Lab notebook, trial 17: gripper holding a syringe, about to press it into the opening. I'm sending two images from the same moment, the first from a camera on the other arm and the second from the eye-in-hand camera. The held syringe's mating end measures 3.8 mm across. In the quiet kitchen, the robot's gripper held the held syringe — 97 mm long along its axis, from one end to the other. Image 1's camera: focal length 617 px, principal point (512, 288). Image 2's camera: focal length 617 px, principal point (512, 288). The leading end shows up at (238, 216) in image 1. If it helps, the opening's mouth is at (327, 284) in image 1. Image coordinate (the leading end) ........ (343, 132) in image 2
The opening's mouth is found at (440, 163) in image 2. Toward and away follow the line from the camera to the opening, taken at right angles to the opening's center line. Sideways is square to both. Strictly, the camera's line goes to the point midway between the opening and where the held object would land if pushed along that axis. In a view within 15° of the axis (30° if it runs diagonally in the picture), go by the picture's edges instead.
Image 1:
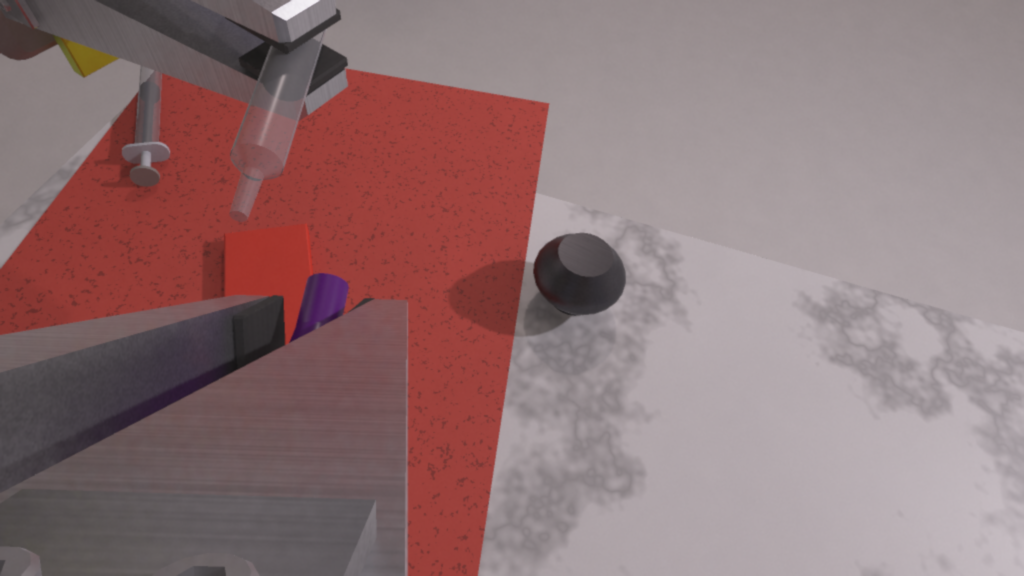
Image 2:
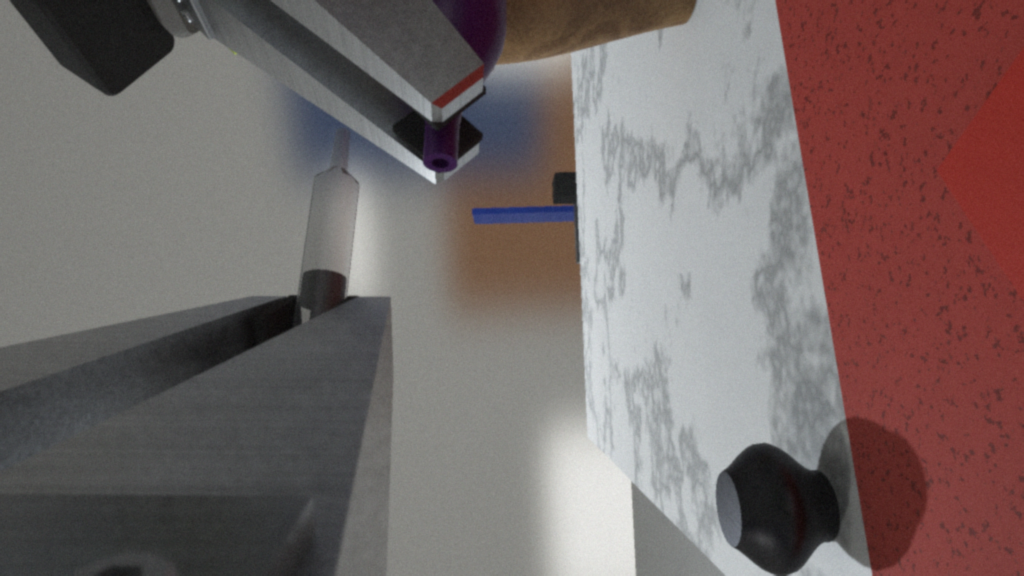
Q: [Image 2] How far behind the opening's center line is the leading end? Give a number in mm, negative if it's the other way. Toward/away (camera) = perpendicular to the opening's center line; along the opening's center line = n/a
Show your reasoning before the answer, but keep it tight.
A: Image 2: leading end at (343, 132), opening at (440, 163)
Image 1: leading end at (238, 216), opening at (327, 284)
Let g be the gap along the axis, d the offset away from image 2's camera, and s the offset to the right in image 2
s ≈ -22.5 mm
In image 2 it looks -5.1 mm out along the axis: 0.84 g + 0.54 d + 0.05 s = -5.1
In image 1 it looks -17.3 mm across the axis (right is positive): 0.89 d + 0.46 s = -17.3
Solving: g = 0.3 mm, d = -7.8 mm
Answer: -7.8
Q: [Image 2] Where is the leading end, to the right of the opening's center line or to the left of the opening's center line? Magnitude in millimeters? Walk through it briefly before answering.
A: Leading end at (343, 132), opening at (440, 163)
Gap along the axis ≈ 0.2 mm
Pushed straight in, it lands at (343, 131)
Its miss has a component of 99.2 px to the left
Scale that way ≈ 4.4 px/mm
Offset = 99.2 / 4.4 = 22.5 mm
Answer: 22.5 mm left
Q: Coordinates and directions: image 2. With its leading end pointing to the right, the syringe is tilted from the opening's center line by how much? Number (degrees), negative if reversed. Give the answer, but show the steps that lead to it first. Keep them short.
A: Leading end at (343, 132)
30 mm back along its center line: (327, 254)
If it were straight, that would be at (327, 254)
The difference has a component of 0.0 px to the right
At about 5.08 px/mm, that's 0.0 / 5.08 = 0.0 mm
Its rear end leans asin(0.0 / 30) = 0° that way
Answer: 0
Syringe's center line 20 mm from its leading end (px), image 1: (265, 136)
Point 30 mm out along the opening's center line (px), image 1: (352, 176)
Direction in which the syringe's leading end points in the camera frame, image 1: [-0.03, 0.84, -0.54]
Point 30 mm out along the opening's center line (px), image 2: (433, 278)
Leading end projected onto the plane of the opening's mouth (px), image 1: (238, 217)
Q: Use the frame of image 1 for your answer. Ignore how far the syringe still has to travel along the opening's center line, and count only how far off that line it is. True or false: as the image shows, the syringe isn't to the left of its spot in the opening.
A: False
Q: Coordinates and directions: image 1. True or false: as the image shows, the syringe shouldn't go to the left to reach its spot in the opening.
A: True
